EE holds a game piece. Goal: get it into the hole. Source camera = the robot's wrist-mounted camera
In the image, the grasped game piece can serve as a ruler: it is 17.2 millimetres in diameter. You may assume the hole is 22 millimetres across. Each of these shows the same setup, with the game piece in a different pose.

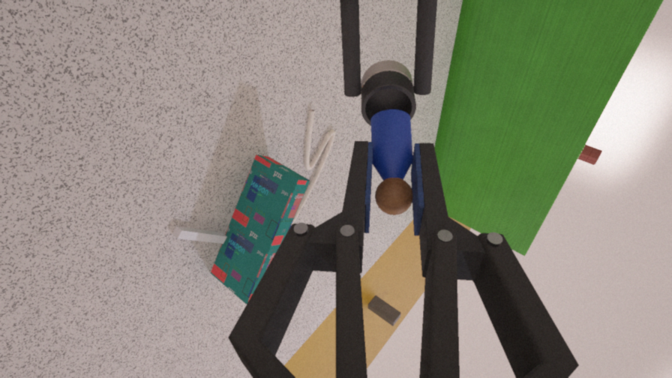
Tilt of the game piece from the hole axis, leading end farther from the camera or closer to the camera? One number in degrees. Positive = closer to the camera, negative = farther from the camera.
25.4
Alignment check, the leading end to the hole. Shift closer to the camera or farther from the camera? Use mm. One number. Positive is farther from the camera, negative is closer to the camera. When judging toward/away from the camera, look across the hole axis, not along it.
5.1
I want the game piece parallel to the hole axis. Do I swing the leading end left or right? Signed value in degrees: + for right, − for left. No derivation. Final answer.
-1.6

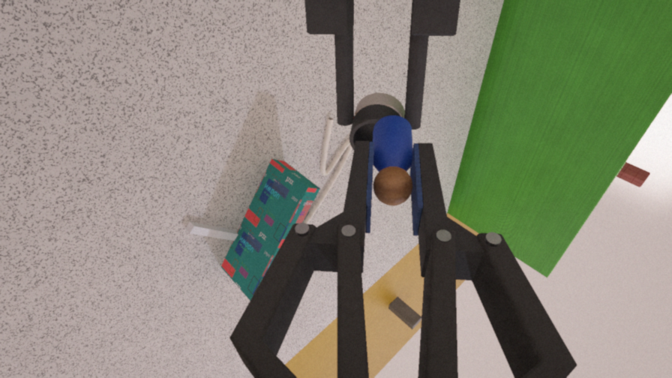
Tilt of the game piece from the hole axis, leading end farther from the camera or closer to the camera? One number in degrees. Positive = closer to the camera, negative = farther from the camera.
-0.7
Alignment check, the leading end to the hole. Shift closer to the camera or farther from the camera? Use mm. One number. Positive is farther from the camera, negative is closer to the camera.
12.2
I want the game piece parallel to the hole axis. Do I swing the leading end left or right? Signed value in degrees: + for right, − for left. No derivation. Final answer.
4.5

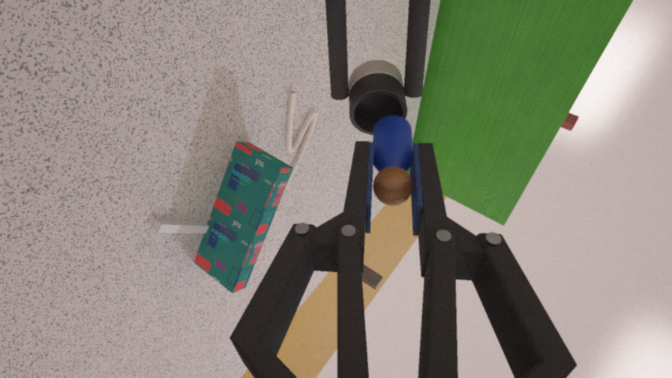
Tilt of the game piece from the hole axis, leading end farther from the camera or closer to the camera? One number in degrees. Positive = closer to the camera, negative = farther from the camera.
-5.6
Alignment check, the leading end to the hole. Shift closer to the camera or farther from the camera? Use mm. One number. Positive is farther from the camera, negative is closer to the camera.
-7.5
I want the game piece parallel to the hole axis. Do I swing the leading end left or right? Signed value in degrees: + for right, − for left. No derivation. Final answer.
-4.4

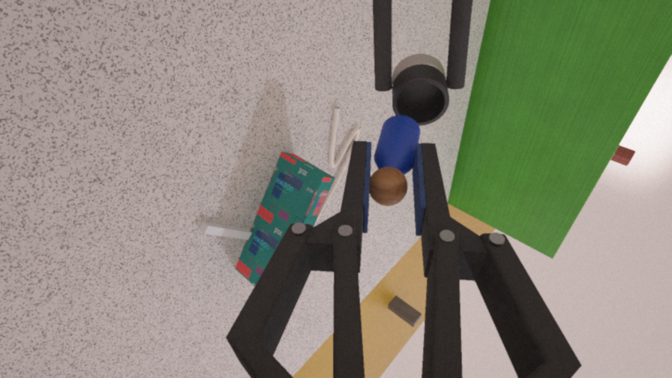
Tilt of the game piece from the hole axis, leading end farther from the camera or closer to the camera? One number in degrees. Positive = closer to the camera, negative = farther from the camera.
0.4
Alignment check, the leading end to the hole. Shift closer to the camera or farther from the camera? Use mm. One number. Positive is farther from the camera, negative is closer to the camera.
-4.2
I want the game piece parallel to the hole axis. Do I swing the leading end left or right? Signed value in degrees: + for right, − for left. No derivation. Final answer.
-9.6

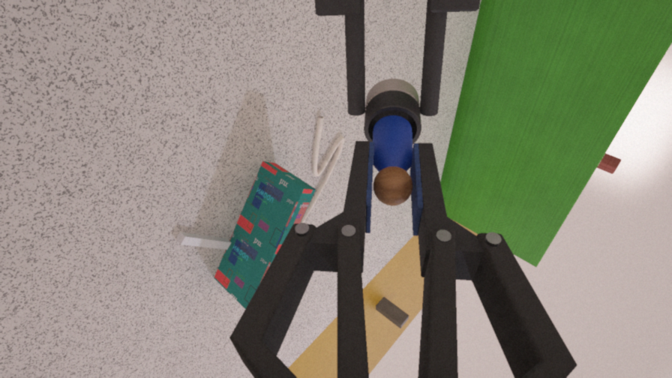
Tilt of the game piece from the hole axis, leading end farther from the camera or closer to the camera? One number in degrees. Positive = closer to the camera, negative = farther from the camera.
0.0
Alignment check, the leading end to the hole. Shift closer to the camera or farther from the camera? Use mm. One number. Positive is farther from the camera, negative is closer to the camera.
0.0
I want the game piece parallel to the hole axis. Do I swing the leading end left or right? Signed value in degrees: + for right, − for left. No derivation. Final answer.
0.0

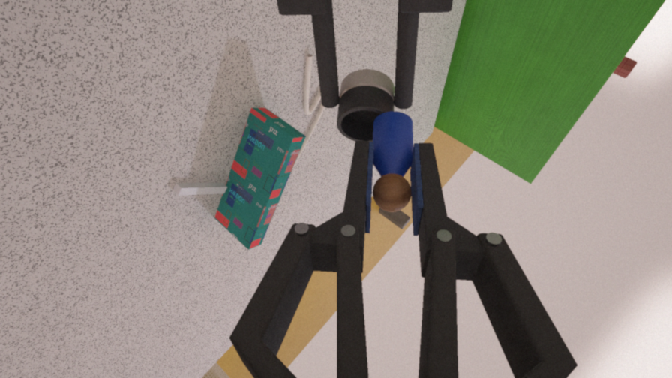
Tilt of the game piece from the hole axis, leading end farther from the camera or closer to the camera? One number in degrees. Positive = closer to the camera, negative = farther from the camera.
0.0
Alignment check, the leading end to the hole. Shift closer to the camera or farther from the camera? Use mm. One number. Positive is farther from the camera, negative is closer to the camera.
3.0
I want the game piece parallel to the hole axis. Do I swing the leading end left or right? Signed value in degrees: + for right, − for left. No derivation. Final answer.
0.0
